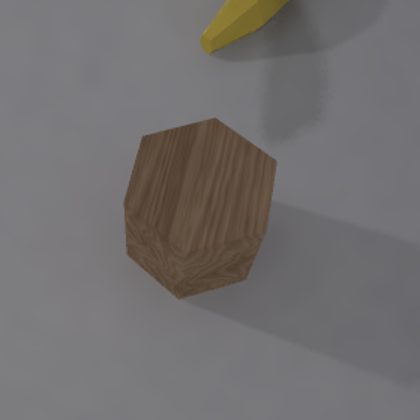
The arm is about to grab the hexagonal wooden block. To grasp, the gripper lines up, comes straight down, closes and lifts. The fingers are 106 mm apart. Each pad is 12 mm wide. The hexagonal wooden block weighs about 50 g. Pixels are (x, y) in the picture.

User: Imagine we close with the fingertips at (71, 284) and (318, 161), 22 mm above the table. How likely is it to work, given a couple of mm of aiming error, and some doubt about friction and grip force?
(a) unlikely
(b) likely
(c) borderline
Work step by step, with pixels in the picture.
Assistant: Way in: clear.
The fingers overlap it by 21 mm from their tips.
Width at the pads: 51 mm
Once gripped, the pads press on it about 10° from head-on.
Weight: about 50 g
Center of mass: (196, 211), 5 mm horizontally from the middle of where it's gripped
The pads can hold that.
Answer: b
